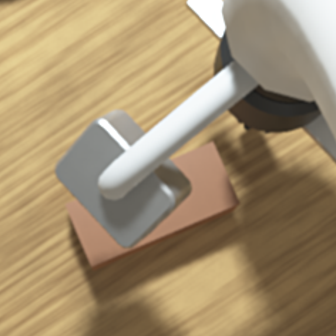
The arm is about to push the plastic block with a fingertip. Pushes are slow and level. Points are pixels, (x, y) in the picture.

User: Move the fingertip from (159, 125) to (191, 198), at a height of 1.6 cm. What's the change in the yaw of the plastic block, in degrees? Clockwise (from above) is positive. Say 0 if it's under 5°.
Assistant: 30
